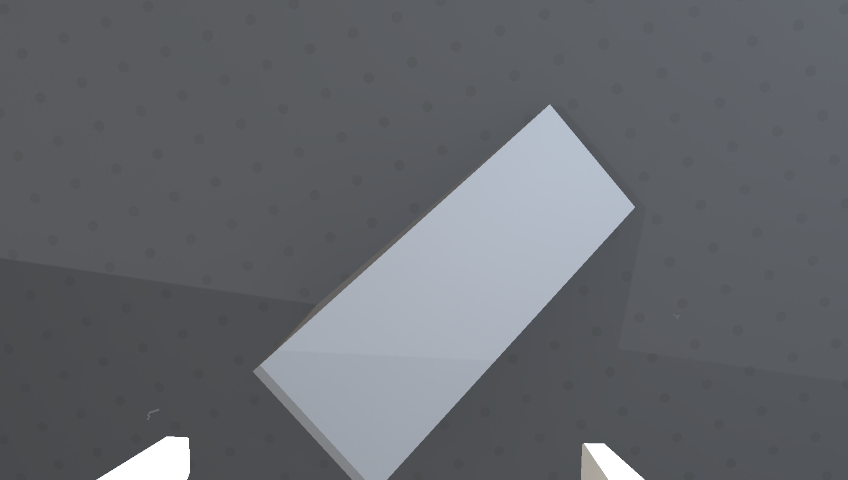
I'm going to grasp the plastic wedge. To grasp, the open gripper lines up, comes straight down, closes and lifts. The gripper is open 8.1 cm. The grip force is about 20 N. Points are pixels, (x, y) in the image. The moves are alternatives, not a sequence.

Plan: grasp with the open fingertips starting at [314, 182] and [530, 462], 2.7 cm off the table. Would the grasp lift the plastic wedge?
Yes.

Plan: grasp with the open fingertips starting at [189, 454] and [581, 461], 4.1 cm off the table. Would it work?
No

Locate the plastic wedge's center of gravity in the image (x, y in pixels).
[428, 304]

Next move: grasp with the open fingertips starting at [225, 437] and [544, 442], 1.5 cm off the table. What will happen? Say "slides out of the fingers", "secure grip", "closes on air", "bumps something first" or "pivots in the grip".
slides out of the fingers

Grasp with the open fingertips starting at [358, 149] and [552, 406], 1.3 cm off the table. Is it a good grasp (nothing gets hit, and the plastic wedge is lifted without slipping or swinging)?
Yes

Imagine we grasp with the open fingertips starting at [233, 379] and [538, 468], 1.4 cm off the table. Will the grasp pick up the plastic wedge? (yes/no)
no
